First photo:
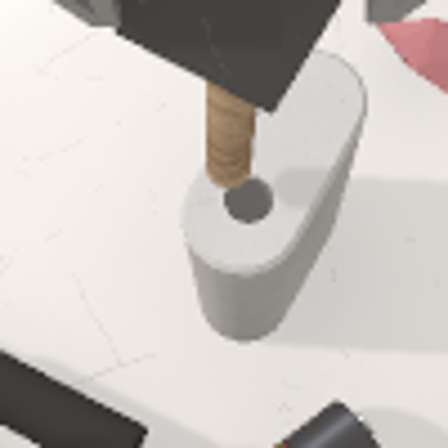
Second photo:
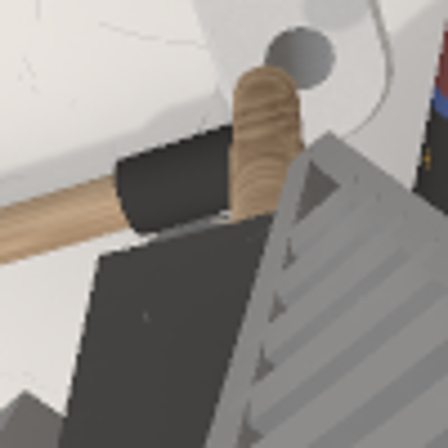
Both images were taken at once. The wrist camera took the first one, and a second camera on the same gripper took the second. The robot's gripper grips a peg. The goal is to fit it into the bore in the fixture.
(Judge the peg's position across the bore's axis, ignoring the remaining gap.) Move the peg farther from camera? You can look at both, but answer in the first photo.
No
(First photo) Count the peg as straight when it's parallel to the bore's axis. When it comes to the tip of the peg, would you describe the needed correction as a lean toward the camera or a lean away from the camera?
Away
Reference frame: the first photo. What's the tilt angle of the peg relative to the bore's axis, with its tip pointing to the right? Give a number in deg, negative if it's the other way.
-2
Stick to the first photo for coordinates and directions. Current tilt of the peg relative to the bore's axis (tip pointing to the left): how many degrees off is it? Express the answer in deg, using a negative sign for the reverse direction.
2
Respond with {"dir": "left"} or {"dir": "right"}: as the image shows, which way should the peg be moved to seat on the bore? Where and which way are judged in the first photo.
{"dir": "right"}
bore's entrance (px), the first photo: (249, 199)
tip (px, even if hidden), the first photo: (228, 169)
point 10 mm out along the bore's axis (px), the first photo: (249, 177)
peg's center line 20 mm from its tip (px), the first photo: (231, 103)
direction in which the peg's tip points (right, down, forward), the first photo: [-0.03, 0.52, 0.85]
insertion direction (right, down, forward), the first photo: [0.01, 0.45, 0.89]
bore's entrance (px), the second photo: (300, 59)
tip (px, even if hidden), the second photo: (265, 92)
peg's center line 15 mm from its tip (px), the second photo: (268, 161)
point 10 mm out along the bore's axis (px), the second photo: (307, 106)
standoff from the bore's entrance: 6.1 mm
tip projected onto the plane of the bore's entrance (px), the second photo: (263, 63)
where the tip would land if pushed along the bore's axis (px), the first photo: (228, 183)
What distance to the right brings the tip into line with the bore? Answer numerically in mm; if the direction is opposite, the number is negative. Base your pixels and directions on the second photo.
3.7
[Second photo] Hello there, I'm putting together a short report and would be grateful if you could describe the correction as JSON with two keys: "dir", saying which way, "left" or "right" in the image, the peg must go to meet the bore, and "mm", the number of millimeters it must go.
{"dir": "right", "mm": 3.7}
